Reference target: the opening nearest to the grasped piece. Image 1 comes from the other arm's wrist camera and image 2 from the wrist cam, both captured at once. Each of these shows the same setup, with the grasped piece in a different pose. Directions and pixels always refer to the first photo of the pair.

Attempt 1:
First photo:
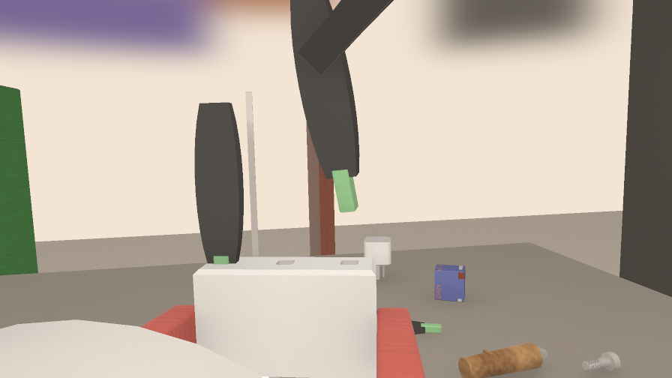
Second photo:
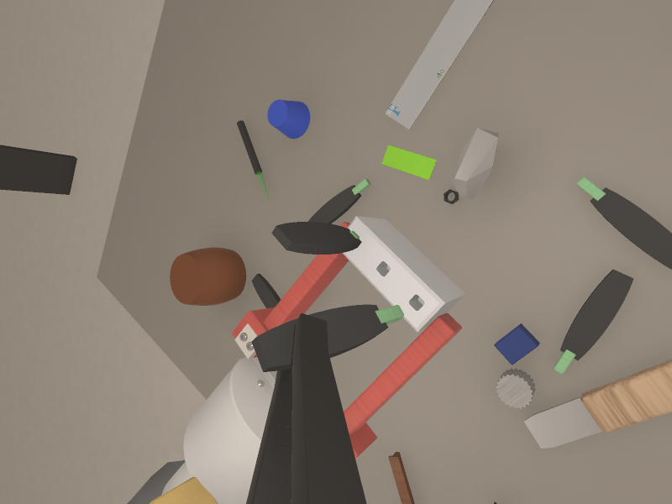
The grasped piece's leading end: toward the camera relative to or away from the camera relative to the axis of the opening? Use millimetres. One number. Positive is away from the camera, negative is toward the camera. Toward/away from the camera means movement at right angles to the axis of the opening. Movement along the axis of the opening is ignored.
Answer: -2
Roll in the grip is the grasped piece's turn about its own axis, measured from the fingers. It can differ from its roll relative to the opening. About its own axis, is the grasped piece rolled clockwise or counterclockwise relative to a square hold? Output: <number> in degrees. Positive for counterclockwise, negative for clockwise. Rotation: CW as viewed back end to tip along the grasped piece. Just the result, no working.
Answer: -13
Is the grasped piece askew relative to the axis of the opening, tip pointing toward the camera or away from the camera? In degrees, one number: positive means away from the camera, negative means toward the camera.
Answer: 12
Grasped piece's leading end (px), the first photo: [349, 209]
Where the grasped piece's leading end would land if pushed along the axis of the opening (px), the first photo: [350, 264]
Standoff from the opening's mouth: 21 mm

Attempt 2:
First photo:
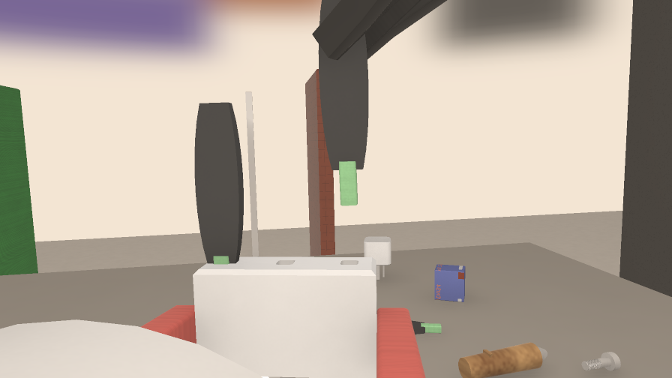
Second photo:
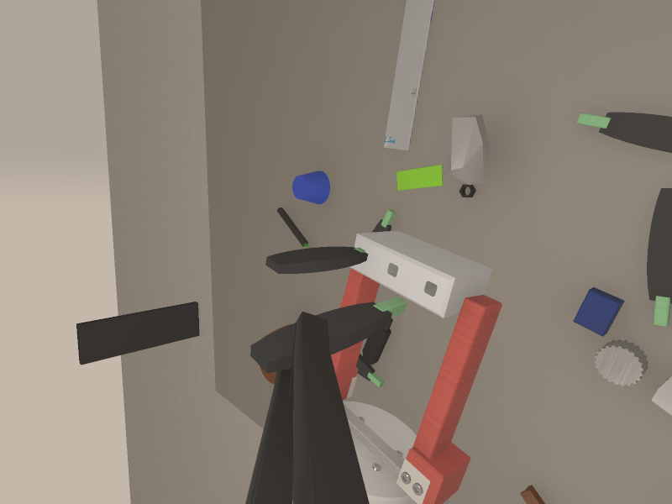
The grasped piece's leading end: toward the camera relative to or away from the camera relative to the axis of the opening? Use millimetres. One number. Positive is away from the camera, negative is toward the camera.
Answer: -4
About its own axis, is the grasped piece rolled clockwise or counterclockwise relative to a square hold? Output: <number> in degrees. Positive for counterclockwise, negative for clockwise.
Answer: 24
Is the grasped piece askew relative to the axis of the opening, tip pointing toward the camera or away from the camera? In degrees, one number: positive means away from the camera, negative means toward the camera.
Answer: 5
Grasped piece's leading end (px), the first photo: [349, 203]
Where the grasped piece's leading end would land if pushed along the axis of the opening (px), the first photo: [350, 265]
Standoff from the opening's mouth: 23 mm

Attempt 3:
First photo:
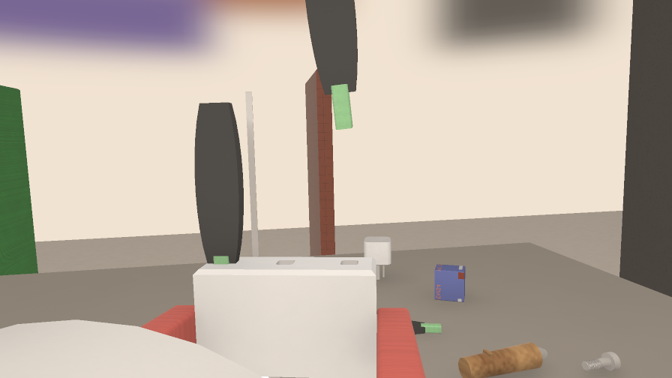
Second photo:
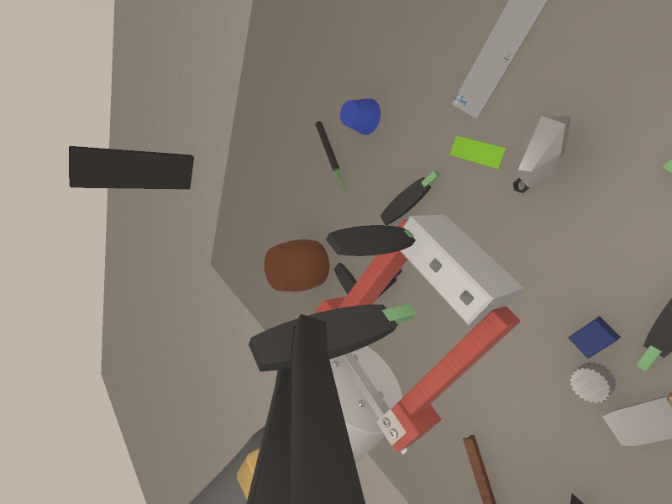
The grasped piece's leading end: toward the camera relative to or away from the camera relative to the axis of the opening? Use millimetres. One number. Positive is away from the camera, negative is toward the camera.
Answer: 2
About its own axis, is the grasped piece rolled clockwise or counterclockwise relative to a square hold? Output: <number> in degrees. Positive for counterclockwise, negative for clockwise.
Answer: 0
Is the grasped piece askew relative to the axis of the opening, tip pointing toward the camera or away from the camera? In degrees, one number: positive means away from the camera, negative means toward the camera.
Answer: 6
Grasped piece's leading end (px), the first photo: [344, 128]
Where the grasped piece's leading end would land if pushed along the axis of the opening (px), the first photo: [347, 261]
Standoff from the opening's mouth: 50 mm

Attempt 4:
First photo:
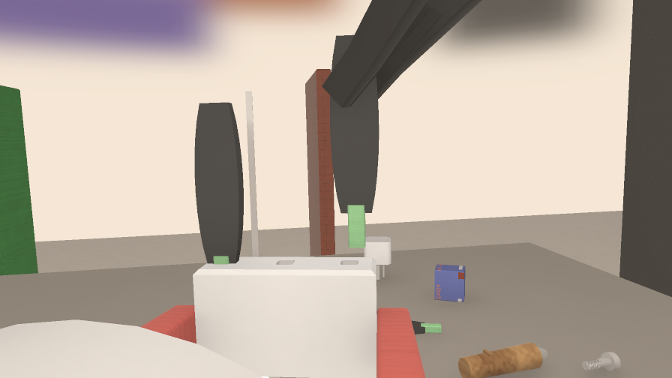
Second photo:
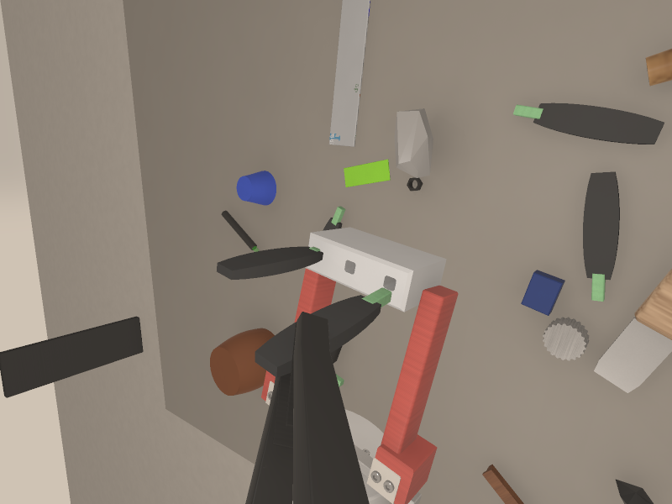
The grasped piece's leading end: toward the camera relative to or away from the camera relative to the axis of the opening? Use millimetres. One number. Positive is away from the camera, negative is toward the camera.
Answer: -3
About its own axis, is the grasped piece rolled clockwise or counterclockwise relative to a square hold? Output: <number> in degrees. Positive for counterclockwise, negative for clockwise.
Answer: 24
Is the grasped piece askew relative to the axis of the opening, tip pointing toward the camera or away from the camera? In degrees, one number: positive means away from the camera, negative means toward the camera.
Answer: 6
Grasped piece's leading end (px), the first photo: [357, 245]
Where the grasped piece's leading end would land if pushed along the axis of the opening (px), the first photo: [357, 264]
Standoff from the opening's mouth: 7 mm
